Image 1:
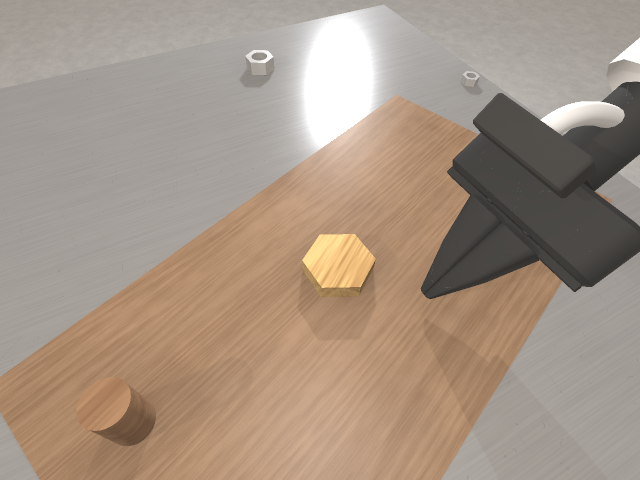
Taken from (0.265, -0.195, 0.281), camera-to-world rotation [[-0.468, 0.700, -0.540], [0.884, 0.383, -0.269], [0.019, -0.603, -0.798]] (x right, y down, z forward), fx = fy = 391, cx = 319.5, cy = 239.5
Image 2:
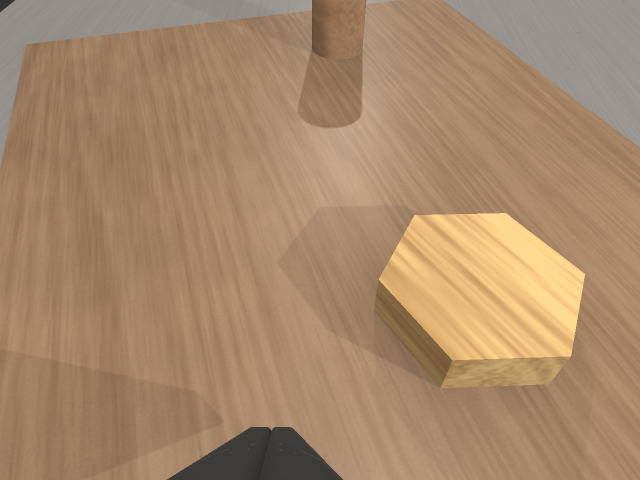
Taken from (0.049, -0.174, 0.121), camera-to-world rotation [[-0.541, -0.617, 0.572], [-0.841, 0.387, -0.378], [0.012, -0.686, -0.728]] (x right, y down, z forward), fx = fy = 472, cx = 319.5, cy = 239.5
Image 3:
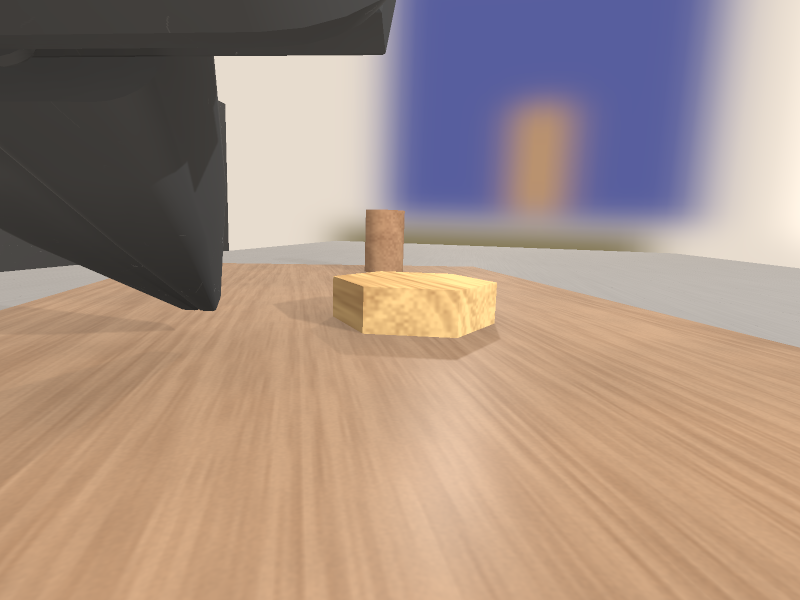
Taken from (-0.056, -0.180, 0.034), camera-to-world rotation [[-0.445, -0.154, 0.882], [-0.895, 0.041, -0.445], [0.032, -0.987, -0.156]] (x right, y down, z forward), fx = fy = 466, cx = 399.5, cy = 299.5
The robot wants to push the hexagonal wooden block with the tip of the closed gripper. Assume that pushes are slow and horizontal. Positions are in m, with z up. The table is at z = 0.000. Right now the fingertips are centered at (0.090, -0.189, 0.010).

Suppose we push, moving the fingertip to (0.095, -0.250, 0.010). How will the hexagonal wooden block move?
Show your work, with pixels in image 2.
The push goes from (271, 436) to (451, 306).
In image 2, it goes mostly right.
The center of mass is at (476, 292). Projected to the push's height, it's at (478, 287).
The push's line passes through the center of mass.
Pushing right, through the center of mass, slides it with almost no turn.
Answer: It slides along with almost no turn.

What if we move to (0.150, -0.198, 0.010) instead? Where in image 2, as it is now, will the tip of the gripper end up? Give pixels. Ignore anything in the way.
(203, 256)

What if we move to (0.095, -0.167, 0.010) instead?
(172, 470)

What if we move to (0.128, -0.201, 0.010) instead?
(243, 300)
